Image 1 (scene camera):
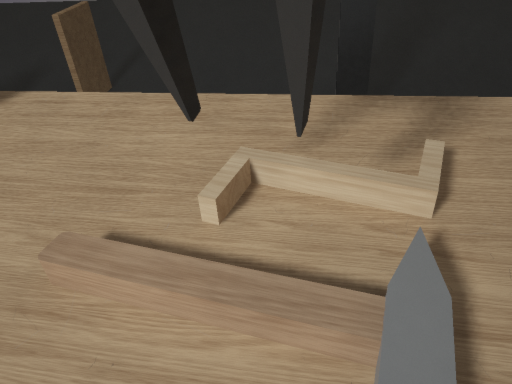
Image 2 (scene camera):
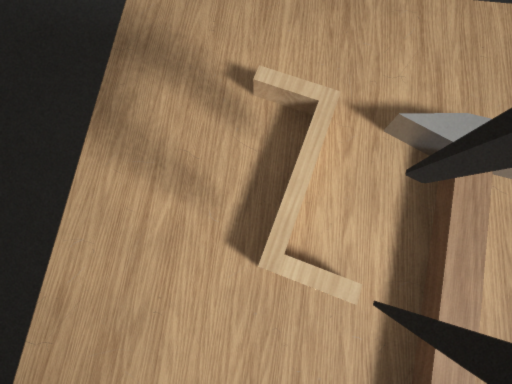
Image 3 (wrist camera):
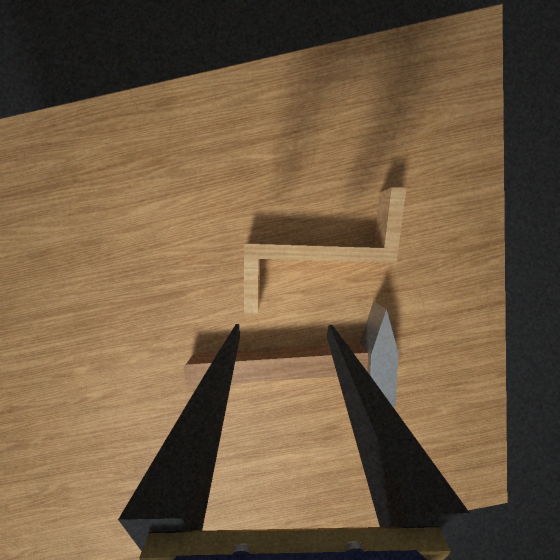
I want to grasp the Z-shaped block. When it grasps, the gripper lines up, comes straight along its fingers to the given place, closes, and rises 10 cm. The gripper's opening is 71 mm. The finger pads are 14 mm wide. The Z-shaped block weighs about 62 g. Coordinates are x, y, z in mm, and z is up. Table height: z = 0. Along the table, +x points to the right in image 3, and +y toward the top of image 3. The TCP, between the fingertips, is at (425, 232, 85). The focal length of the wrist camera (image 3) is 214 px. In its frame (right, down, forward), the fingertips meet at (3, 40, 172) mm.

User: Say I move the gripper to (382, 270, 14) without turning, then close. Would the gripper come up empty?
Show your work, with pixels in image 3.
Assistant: Open fingertips: (208, 270) and (273, 270)
Their height above the table: 14 mm
Way in: clear.
The fingers overlap it by 13 mm from their tips.
Width at the pads: 15 mm
Once gripped, the pads press on it head-on.
Weight: about 62 g
Center of mass: (319, 252)
The pads can hold that.
Answer: No.
